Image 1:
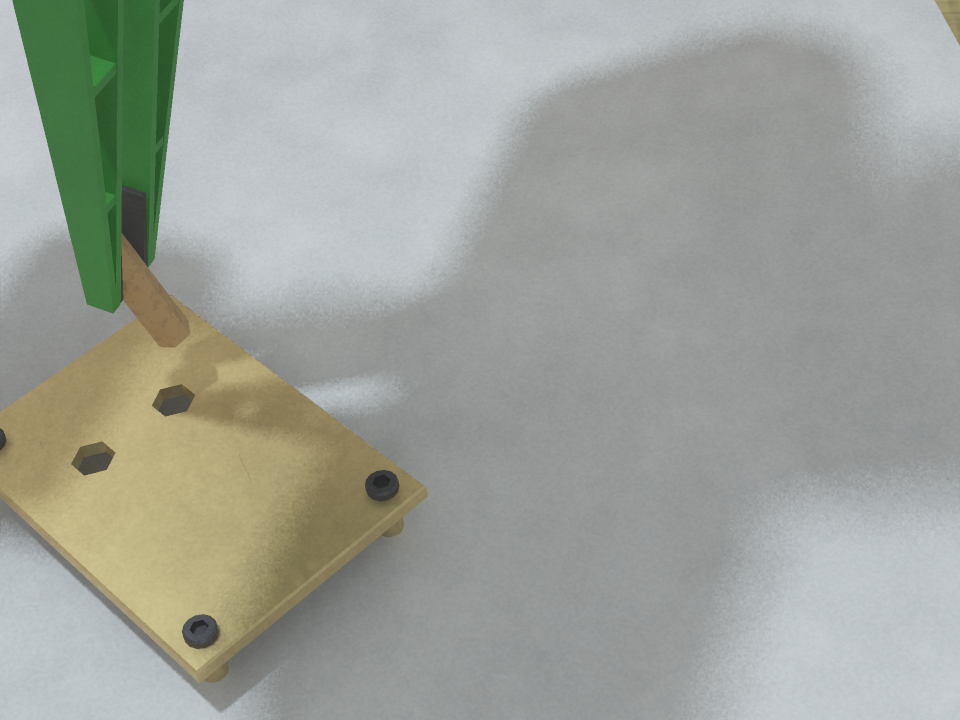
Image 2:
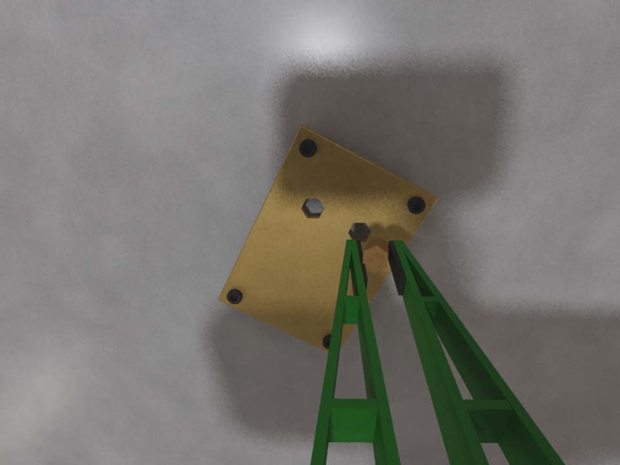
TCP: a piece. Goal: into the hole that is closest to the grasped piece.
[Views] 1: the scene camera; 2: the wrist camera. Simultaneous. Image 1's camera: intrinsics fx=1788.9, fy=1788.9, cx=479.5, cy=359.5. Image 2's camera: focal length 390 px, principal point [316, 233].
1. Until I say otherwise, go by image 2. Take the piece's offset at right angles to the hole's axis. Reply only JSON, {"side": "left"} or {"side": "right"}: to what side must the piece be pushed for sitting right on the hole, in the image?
{"side": "left"}
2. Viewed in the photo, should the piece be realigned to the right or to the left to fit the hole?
Left
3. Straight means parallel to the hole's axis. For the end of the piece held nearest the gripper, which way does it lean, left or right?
left
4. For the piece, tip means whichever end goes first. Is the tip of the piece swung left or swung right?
It's swung right.
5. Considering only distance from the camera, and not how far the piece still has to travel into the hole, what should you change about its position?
Move it closer to the camera
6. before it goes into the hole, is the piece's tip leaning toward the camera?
no
